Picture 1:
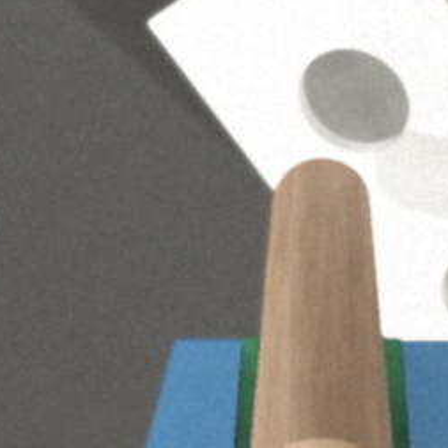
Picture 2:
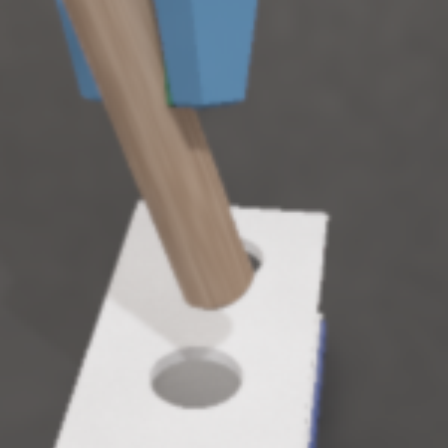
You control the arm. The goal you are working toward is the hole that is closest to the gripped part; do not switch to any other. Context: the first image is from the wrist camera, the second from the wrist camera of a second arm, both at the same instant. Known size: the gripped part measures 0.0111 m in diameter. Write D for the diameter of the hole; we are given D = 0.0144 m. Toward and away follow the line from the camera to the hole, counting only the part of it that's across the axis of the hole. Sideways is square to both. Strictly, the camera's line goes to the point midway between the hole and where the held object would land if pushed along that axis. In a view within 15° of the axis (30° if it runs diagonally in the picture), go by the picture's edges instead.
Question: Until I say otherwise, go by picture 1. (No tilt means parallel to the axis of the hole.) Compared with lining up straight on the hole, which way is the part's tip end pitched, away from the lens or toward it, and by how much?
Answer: Away from the lens, 15.1°
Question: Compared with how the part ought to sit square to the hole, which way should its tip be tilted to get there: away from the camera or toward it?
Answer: Toward it
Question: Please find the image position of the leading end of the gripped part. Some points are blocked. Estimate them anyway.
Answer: (321, 196)
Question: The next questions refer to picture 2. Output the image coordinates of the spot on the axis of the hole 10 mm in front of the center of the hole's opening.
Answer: (194, 326)
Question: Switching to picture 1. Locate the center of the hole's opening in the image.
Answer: (352, 101)
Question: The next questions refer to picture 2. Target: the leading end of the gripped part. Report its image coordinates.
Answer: (222, 294)
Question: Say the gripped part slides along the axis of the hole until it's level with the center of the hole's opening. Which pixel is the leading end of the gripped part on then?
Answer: (222, 358)
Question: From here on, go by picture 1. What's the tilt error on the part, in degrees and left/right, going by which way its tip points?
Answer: 12.5° left
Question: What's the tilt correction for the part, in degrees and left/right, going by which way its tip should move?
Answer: 12.5° right
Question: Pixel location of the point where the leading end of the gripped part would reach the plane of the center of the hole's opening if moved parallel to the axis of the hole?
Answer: (353, 143)
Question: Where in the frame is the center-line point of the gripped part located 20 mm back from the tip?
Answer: (321, 283)
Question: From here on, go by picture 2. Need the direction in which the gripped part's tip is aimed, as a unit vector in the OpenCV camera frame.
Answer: [0.30, 0.81, 0.51]
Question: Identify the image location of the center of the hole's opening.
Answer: (196, 376)
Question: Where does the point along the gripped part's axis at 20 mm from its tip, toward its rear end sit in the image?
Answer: (176, 176)
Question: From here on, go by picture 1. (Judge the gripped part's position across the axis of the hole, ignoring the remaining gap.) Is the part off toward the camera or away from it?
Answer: away
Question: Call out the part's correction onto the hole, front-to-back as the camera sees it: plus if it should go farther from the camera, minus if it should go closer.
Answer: -5 mm
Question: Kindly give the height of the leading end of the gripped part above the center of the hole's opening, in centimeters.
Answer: 1.2
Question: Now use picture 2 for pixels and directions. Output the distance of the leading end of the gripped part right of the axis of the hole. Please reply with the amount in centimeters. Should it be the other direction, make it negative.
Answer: 0.4
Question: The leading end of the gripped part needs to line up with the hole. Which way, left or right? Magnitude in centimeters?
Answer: 0.4 cm left
